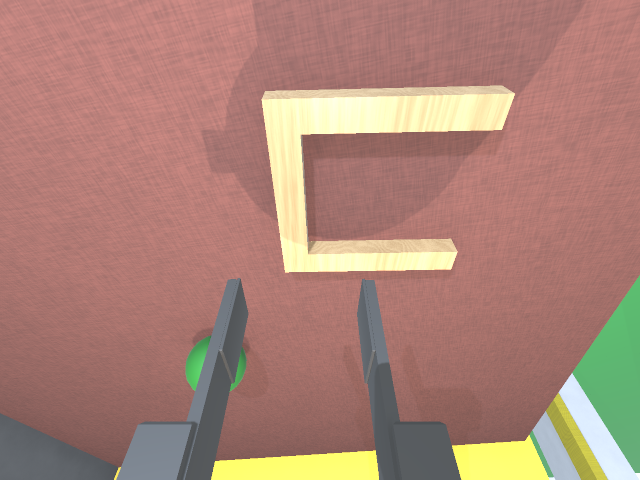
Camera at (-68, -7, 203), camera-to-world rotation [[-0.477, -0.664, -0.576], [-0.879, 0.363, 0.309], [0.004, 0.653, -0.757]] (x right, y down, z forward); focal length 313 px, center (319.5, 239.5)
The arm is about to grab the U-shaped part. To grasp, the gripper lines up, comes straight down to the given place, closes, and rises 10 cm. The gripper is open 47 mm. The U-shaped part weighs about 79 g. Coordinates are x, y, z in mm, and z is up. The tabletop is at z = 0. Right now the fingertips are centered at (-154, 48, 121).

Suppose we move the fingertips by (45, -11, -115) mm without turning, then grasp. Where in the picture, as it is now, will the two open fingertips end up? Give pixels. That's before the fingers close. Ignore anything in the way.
(247, 95) and (326, 96)

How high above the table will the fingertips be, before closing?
6 mm

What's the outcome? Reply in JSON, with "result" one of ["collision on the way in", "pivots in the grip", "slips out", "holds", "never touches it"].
{"result": "collision on the way in"}

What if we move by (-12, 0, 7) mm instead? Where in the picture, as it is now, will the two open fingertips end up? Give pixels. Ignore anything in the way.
(259, 325) and (372, 325)

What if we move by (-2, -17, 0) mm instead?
(282, 285) and (400, 286)
